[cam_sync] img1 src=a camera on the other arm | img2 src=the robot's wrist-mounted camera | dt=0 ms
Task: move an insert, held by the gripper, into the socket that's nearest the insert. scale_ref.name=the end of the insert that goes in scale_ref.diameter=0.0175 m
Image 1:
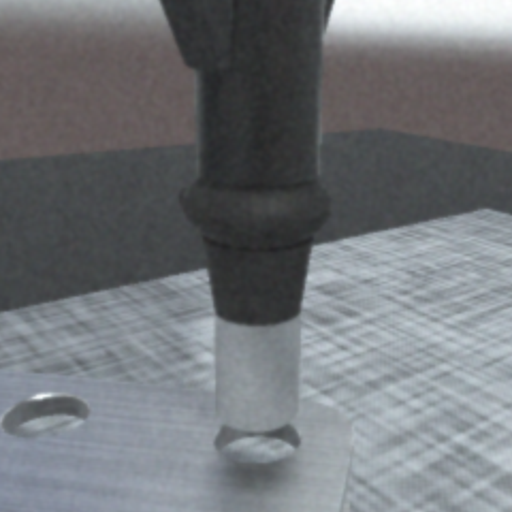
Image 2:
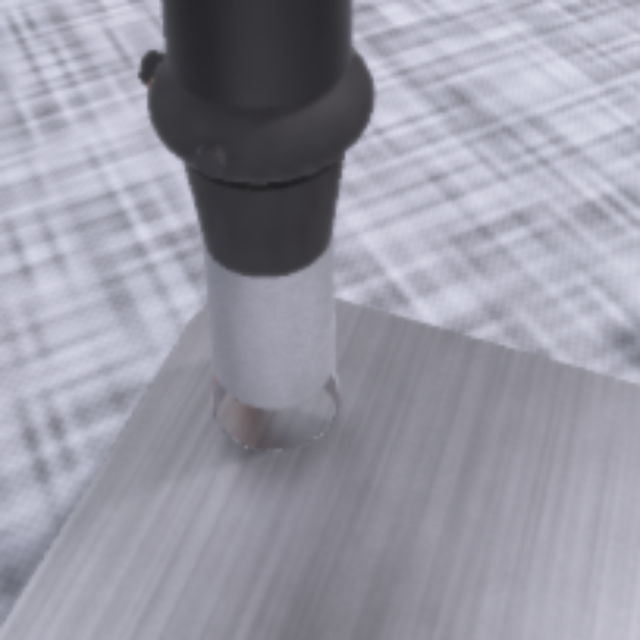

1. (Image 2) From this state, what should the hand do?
It's lined up and straight, so slide it straight in.
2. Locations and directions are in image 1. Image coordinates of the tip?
(257, 410)
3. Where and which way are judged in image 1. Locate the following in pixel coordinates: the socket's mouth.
(257, 437)
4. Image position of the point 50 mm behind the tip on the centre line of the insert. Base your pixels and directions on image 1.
(258, 178)
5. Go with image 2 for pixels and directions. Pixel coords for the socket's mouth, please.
(275, 393)
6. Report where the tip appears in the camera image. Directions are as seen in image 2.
(273, 359)
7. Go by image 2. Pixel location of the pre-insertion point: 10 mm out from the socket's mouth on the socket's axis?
(273, 340)
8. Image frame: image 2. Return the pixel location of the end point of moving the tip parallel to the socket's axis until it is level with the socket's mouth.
(275, 393)
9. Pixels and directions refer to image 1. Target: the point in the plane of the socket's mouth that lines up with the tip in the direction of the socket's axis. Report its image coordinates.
(257, 437)
